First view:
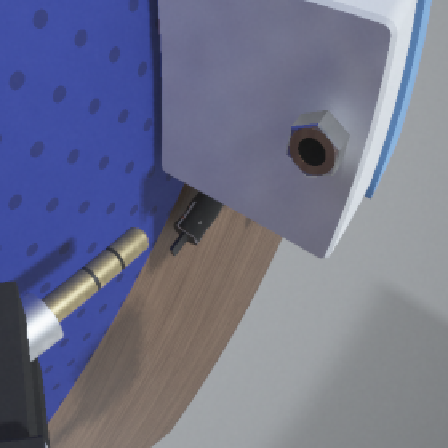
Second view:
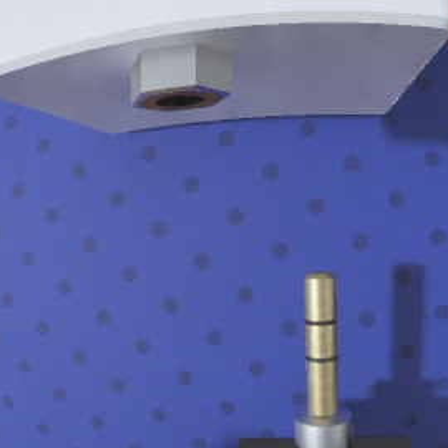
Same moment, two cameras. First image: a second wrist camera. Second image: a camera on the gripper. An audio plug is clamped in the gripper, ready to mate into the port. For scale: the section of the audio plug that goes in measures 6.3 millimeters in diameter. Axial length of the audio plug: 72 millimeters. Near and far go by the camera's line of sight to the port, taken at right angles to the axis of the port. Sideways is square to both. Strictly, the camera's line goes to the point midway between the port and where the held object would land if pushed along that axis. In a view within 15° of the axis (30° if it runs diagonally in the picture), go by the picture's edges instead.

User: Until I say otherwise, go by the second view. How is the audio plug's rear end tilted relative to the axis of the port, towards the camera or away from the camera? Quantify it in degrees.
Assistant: 0°
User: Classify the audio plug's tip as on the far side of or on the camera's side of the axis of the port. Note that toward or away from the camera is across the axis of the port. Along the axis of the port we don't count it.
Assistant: Far side
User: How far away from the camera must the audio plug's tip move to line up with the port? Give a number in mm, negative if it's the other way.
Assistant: -24
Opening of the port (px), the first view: (311, 152)
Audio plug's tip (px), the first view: (141, 235)
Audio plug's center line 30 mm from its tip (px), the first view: (44, 315)
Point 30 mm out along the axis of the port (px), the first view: (246, 236)
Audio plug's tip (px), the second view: (319, 272)
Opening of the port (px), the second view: (180, 101)
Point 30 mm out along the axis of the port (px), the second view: (190, 305)
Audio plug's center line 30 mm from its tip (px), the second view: (323, 414)
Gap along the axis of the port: 29 mm
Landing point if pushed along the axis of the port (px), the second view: (316, 124)
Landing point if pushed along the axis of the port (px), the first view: (210, 171)
